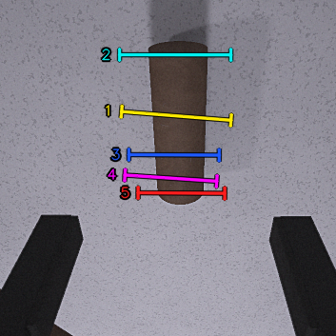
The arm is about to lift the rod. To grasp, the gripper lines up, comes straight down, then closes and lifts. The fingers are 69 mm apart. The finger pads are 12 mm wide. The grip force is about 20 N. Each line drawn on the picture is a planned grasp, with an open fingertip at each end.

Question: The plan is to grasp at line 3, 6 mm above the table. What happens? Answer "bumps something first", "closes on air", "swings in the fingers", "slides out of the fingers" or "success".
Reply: success
